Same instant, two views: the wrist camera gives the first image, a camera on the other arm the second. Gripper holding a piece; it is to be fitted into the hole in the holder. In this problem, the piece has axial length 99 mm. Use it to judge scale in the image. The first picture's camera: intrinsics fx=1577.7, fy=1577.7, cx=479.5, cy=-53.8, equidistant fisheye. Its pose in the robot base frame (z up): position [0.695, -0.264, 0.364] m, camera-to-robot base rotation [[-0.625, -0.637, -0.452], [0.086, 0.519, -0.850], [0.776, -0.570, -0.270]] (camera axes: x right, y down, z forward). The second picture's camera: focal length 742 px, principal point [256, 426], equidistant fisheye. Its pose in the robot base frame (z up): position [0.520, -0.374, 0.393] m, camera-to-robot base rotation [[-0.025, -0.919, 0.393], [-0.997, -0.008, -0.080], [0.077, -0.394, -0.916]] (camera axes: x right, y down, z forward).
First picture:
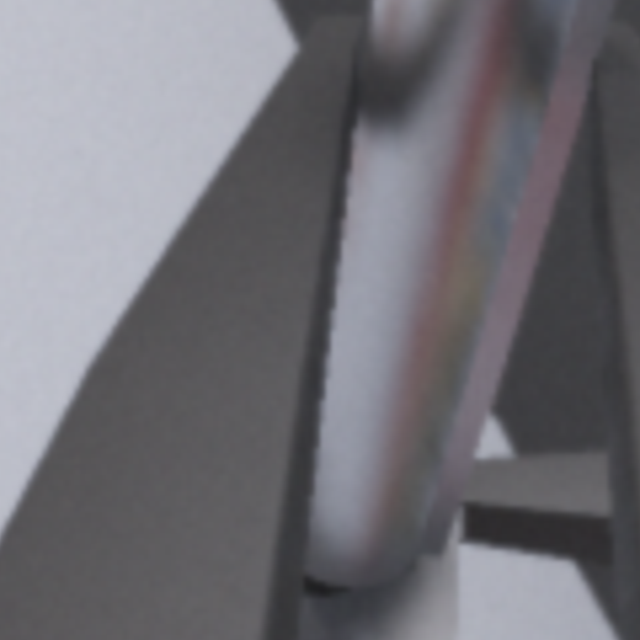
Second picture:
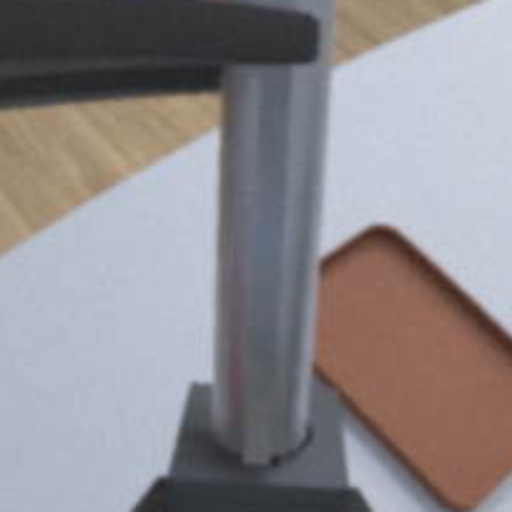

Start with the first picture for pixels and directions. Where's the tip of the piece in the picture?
[346, 531]
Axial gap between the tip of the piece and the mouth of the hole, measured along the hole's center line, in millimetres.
1 mm
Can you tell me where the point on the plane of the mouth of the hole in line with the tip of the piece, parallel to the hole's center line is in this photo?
[344, 537]
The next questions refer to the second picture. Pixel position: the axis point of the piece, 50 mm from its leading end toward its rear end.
[271, 177]
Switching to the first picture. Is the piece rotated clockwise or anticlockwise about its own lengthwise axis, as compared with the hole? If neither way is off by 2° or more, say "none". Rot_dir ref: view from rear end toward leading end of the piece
none
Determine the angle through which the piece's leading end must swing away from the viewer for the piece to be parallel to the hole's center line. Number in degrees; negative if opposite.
-1
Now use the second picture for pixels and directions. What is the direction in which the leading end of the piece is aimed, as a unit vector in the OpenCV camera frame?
[-0.04, 0.89, 0.46]
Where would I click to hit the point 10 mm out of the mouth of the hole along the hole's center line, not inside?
[264, 385]
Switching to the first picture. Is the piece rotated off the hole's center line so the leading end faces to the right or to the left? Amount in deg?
Right, 3°
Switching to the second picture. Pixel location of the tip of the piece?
[258, 435]
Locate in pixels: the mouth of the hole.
[261, 429]
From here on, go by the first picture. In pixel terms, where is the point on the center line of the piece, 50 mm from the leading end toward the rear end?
[418, 238]
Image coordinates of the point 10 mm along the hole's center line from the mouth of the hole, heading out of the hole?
[321, 478]
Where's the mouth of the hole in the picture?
[306, 527]
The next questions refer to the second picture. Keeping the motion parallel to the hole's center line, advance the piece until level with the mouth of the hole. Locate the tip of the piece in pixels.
[258, 441]
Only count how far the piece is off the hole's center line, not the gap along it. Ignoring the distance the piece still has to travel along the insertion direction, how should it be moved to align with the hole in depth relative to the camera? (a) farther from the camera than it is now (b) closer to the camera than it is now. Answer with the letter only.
a
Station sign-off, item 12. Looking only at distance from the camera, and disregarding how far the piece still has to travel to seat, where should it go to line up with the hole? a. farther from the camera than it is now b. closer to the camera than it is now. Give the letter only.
a
